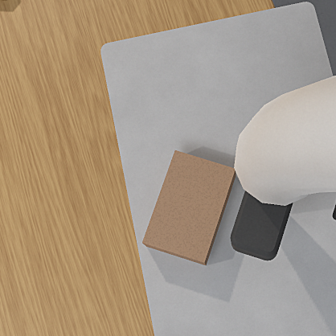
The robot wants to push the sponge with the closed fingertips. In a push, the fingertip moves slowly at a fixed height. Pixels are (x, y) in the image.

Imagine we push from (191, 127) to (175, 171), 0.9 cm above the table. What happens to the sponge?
It slides, and turns counterclockwise by about 10° (seen from above).
